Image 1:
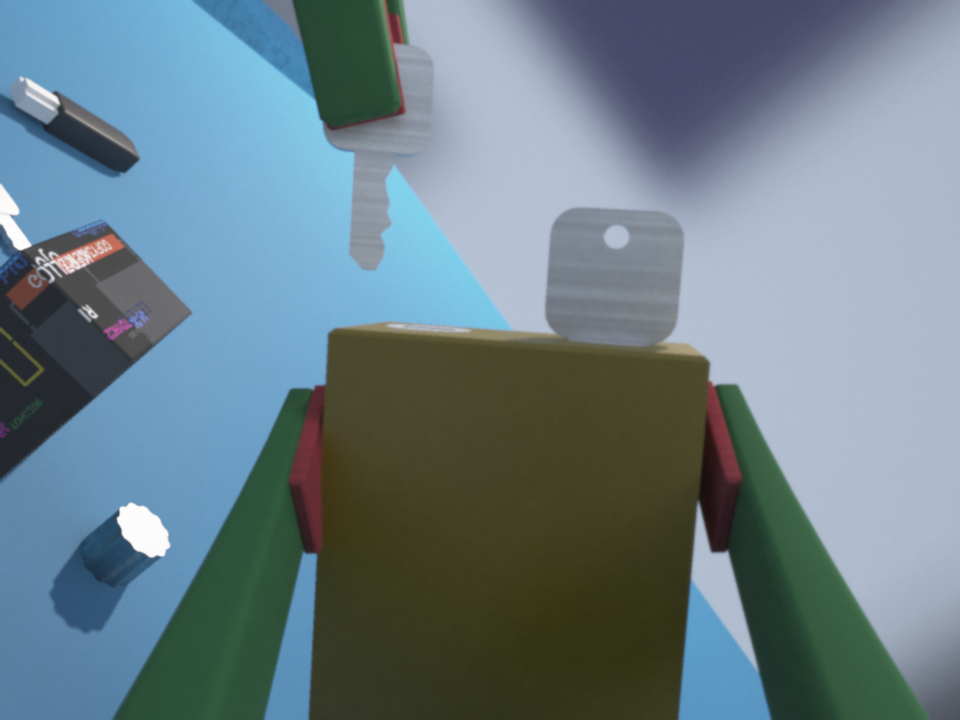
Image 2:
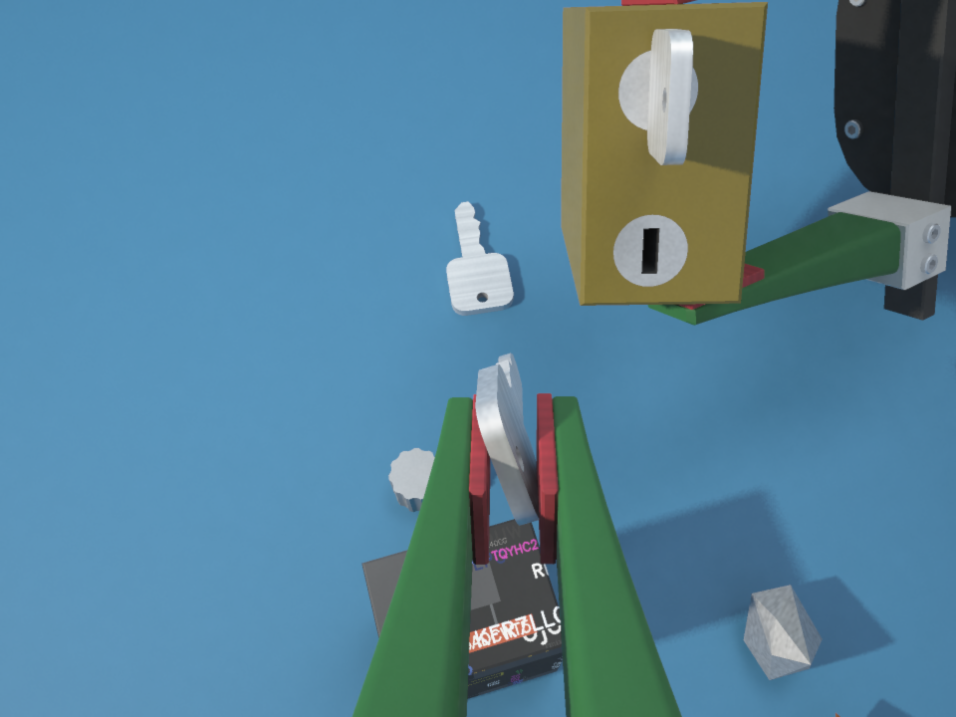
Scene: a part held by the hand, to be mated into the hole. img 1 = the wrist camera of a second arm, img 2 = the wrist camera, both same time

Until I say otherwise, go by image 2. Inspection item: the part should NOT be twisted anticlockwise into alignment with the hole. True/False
True
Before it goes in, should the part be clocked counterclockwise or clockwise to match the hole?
clockwise
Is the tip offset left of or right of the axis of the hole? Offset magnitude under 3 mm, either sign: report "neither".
left
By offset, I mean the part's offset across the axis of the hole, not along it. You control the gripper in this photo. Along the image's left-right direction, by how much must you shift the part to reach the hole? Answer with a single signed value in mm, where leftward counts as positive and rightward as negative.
-31.5 mm
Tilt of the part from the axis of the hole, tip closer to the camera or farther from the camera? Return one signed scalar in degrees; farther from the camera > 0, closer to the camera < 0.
0
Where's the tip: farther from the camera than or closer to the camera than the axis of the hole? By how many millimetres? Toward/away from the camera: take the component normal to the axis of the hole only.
farther, 12.1 mm
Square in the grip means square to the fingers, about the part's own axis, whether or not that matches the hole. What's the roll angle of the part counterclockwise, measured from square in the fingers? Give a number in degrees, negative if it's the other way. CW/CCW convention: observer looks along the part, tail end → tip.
+18
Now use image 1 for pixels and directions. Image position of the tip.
(369, 270)
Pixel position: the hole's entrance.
(428, 328)
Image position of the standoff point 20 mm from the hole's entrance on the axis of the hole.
(436, 208)
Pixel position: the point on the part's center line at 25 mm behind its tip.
(375, 144)
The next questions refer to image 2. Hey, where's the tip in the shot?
(509, 361)
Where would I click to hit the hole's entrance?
(650, 251)
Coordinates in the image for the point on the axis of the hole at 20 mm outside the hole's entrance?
(667, 281)
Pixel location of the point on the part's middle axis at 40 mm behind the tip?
(509, 460)
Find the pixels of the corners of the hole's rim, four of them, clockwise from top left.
(643, 228), (659, 228), (657, 273), (641, 273)
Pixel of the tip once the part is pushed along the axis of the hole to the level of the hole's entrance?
(509, 344)
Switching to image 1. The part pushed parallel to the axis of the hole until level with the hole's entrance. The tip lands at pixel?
(366, 315)
